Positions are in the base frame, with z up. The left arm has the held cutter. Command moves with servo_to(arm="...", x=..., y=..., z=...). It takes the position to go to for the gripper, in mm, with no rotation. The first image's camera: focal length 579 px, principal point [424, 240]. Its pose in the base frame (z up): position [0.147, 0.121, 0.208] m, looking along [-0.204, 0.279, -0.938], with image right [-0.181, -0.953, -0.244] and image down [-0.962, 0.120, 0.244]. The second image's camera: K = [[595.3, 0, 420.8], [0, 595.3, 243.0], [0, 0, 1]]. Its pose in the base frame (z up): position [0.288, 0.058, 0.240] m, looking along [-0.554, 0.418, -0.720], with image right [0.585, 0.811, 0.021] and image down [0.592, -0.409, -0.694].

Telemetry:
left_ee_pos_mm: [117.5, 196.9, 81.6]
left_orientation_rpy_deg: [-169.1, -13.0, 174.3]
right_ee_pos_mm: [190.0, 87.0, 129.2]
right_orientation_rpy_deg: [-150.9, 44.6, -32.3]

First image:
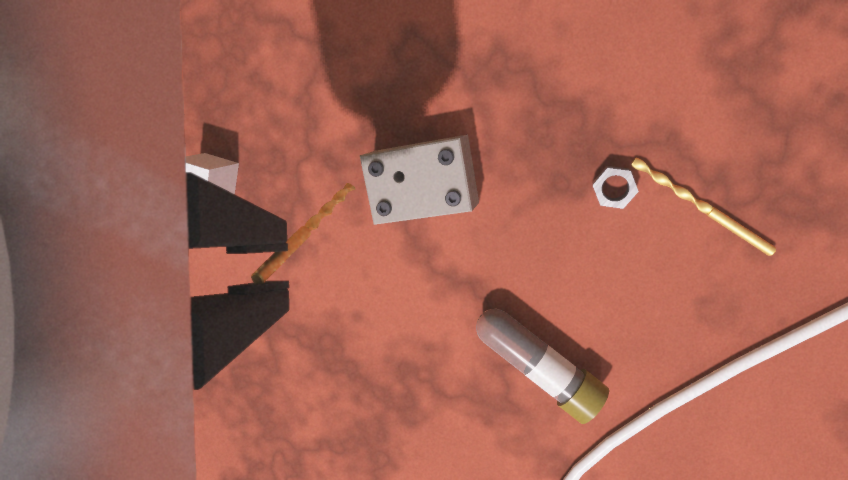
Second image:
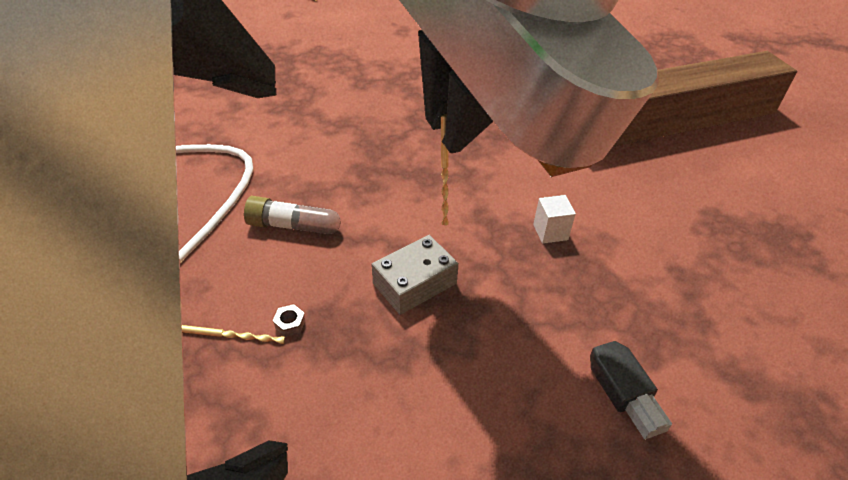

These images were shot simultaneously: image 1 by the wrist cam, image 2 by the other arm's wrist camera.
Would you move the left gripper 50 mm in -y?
servo_to(arm="left", x=117.5, y=146.9, z=81.6)
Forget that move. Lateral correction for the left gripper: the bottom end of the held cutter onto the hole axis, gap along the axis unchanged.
servo_to(arm="left", x=115.9, y=188.2, z=81.6)
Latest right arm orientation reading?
[-150.9, 44.6, -32.3]
